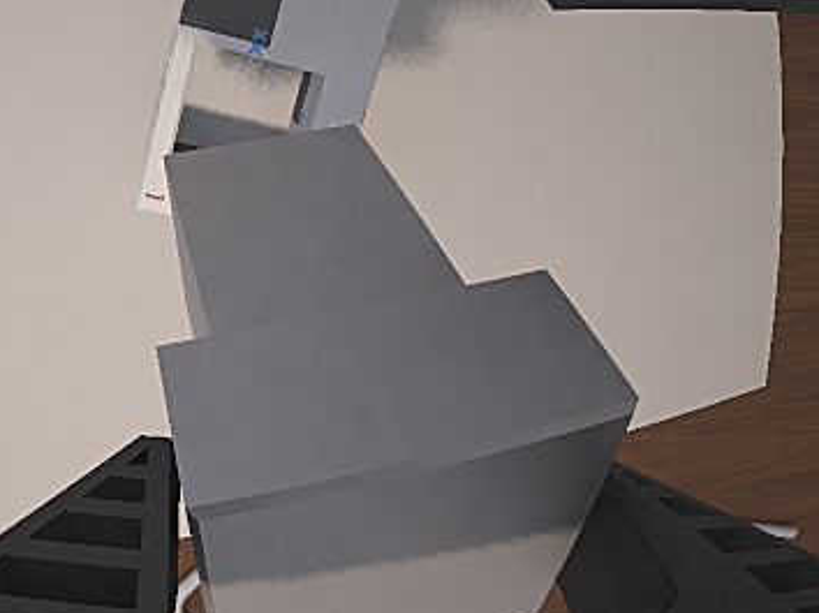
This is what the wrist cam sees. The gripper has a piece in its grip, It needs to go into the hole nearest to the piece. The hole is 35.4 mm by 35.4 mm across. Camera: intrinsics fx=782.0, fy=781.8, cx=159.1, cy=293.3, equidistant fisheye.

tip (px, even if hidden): (265, 216)
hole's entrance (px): (246, 122)
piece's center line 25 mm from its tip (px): (299, 298)
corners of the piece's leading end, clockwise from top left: (169, 157), (346, 127), (345, 267), (190, 297)
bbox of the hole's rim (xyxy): [168, 43, 326, 198]
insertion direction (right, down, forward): [0.04, -0.40, 0.92]
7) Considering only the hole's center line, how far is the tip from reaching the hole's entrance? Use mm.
Unclear from nearly end-on: roughly 58 to 80 mm. A look from the side would help.
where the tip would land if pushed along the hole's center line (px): (242, 141)
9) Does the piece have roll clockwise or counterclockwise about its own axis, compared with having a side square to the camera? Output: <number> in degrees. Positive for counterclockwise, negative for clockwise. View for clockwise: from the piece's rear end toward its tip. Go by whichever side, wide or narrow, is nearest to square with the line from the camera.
-16
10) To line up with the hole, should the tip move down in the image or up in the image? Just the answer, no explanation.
up
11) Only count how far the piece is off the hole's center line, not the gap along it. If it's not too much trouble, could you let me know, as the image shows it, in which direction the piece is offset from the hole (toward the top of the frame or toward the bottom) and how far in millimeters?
Toward the bottom of the frame, 5.5 mm
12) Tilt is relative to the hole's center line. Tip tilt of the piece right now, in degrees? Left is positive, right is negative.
+9°
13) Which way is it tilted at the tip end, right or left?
left
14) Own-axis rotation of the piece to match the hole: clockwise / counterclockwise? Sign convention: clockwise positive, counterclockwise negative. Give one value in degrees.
22
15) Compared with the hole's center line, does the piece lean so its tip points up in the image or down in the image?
up
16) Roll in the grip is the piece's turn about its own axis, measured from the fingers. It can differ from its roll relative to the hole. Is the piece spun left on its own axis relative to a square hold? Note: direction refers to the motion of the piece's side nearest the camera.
yes
